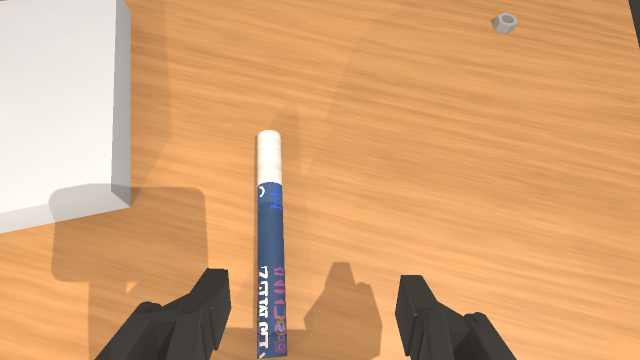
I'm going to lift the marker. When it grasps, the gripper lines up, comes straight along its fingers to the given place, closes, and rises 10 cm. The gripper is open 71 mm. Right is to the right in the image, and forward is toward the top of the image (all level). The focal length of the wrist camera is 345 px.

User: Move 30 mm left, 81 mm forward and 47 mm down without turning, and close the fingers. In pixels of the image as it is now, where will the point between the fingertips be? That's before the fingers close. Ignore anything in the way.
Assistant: [267, 172]

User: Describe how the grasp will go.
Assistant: It's held firmly, and lifts cleanly.

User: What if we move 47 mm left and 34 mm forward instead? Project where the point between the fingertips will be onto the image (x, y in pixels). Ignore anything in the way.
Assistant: [212, 215]

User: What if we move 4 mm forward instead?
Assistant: [313, 281]
